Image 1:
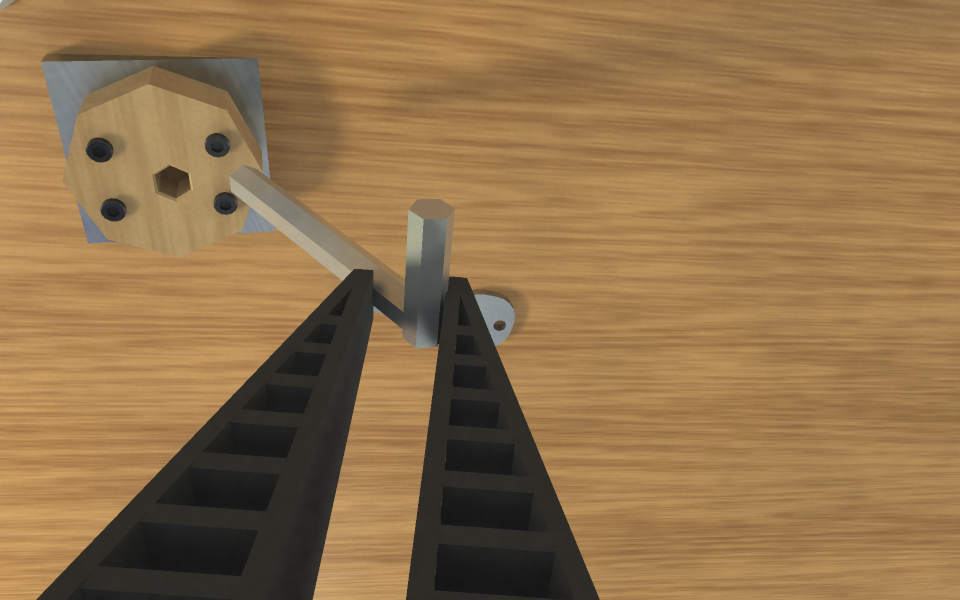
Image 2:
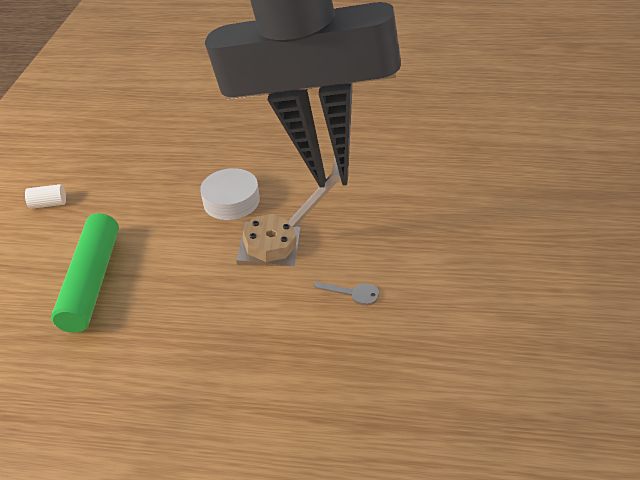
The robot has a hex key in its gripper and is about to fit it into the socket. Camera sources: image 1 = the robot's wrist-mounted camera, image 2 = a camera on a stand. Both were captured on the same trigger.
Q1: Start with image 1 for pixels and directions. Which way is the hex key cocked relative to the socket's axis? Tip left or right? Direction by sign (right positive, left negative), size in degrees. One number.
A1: -29

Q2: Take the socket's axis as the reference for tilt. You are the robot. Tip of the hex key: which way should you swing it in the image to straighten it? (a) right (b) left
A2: a

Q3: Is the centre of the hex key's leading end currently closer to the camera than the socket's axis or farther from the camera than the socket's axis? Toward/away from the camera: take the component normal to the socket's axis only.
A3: Closer

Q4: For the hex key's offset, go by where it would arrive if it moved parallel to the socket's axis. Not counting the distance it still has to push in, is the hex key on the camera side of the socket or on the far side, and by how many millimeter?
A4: On the camera side, 8 mm.

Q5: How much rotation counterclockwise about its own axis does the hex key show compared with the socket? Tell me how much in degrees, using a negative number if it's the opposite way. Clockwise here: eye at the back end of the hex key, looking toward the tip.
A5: -1
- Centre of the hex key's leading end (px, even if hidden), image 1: (242, 179)
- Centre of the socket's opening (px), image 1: (173, 183)
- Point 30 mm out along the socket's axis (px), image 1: (162, 244)
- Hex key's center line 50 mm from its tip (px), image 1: (369, 277)
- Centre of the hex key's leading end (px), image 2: (292, 223)
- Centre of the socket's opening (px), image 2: (271, 233)
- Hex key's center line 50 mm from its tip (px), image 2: (324, 188)
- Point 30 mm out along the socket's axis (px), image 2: (272, 206)
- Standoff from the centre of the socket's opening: 9 mm
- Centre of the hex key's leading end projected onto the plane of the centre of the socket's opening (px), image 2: (291, 232)
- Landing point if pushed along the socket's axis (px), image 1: (242, 162)
